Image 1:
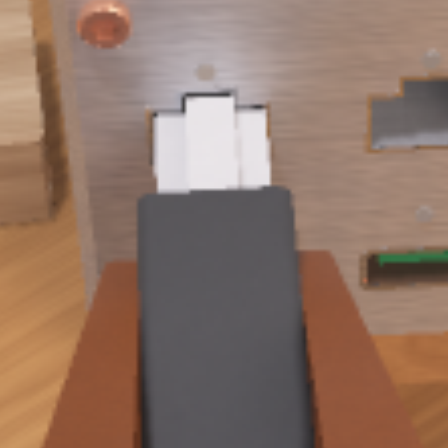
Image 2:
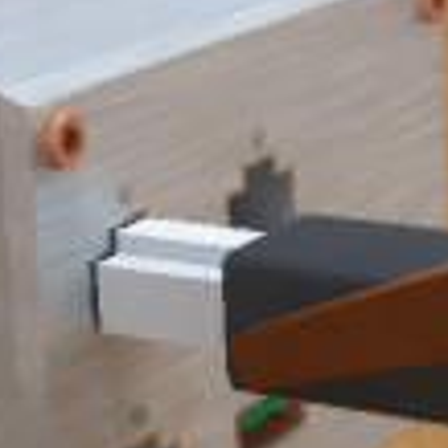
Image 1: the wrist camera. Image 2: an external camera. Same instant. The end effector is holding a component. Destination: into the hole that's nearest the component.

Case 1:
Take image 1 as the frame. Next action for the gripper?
It's lined up and straight, so slide it straight in.
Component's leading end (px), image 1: (211, 134)
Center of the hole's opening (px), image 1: (209, 133)
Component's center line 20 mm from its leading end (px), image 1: (218, 268)
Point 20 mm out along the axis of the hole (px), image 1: (216, 266)
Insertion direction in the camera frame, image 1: [-0.02, -0.73, 0.68]
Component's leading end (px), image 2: (132, 280)
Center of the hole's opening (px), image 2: (130, 279)
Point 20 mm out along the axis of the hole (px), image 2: (311, 305)
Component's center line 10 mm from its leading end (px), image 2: (221, 292)
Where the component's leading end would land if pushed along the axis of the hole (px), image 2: (131, 280)
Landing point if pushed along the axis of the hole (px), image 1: (211, 133)
